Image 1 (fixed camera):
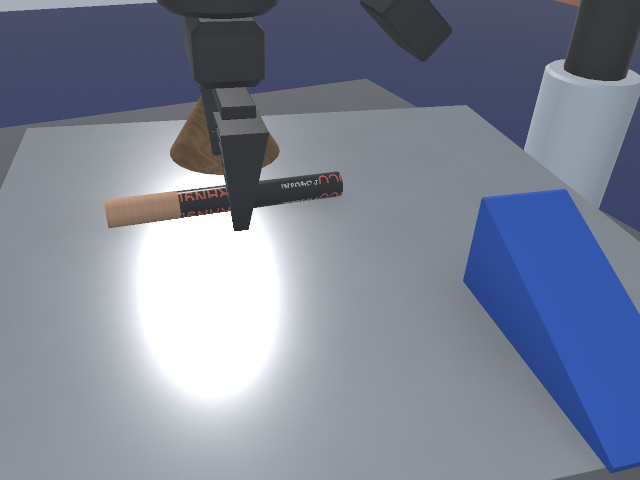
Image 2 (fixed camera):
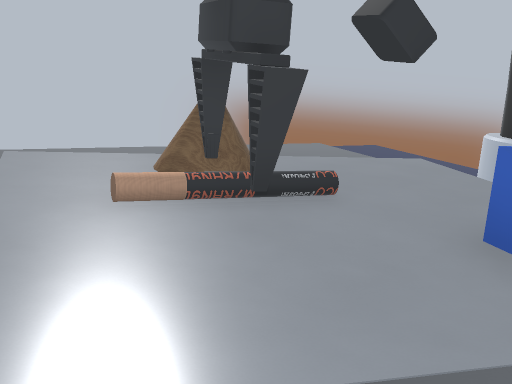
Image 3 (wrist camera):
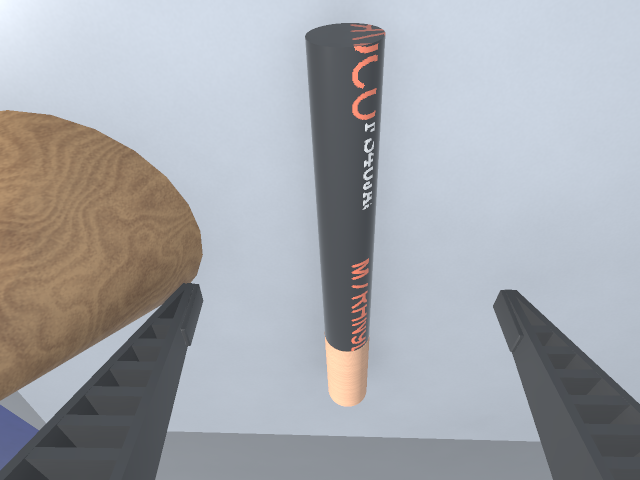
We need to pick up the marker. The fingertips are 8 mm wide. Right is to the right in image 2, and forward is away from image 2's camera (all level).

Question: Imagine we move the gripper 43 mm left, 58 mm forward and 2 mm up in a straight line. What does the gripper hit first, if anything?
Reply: The cone
